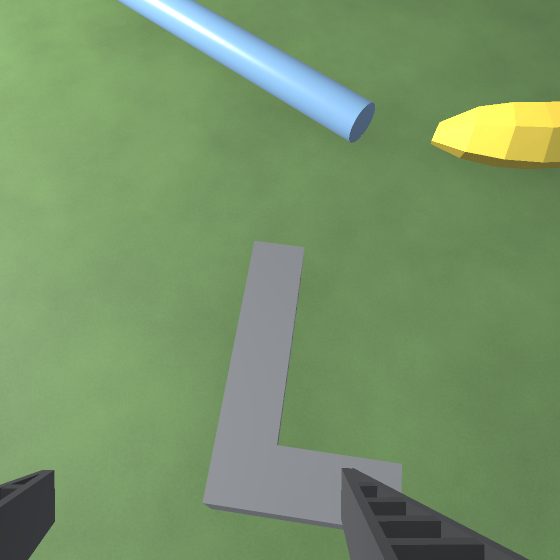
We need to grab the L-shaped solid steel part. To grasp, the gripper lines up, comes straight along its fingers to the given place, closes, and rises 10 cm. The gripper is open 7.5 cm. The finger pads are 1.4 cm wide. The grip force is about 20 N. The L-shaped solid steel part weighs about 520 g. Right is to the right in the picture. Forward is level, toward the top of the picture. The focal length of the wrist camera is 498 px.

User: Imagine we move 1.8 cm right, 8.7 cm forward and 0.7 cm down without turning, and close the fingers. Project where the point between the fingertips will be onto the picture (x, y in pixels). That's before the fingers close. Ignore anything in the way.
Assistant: [269, 234]

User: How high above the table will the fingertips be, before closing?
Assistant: 4.1 cm

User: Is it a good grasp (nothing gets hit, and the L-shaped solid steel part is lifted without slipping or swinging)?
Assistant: No
